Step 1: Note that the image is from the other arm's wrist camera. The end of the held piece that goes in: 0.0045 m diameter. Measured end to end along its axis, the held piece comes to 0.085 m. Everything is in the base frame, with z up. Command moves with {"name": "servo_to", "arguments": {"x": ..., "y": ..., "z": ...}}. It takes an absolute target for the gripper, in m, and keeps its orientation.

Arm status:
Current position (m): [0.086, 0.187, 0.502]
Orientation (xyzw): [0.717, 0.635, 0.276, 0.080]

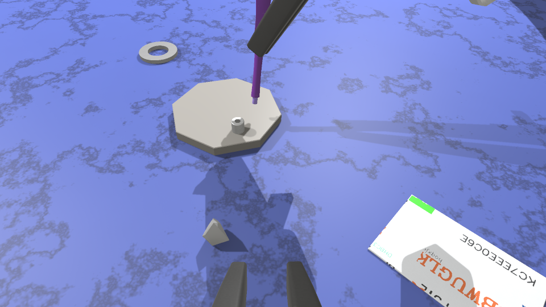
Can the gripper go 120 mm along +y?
{"name": "servo_to", "arguments": {"x": 0.086, "y": 0.307, "z": 0.502}}
